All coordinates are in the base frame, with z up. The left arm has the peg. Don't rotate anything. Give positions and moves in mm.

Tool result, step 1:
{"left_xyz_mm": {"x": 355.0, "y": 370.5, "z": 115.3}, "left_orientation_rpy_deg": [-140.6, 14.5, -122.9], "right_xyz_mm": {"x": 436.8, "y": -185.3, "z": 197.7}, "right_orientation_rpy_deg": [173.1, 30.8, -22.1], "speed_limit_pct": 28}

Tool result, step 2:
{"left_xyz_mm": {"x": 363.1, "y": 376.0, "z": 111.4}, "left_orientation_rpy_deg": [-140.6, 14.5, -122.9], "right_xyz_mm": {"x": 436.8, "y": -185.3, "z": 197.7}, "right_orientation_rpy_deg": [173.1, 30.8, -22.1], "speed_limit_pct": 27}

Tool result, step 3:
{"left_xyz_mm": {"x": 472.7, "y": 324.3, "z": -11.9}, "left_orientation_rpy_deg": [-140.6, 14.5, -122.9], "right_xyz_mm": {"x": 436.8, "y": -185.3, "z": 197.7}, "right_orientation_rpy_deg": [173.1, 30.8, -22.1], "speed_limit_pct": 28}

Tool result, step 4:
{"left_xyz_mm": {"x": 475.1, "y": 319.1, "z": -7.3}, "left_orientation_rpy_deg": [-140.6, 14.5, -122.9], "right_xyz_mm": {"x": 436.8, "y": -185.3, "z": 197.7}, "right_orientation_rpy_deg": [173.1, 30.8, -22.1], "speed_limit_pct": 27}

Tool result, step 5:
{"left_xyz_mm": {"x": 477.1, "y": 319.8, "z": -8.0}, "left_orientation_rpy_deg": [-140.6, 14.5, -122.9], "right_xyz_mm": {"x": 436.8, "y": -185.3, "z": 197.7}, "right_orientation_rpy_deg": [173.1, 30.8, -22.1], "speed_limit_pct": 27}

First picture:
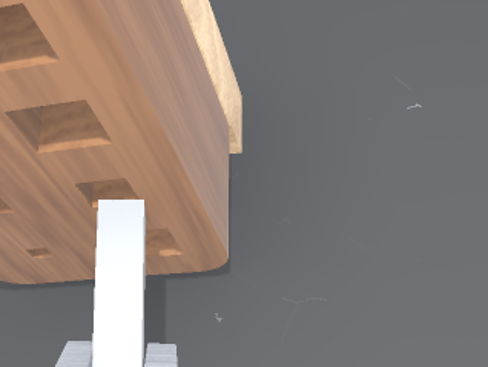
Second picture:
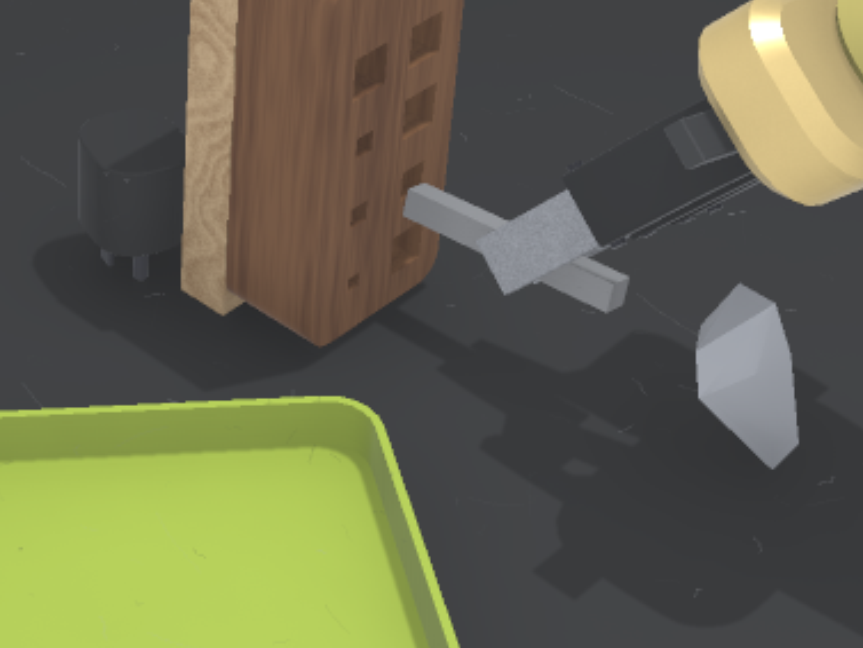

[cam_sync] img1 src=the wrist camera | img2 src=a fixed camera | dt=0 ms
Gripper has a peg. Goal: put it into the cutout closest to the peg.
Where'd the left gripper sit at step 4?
{"x": 475.1, "y": 319.1, "z": -7.3}
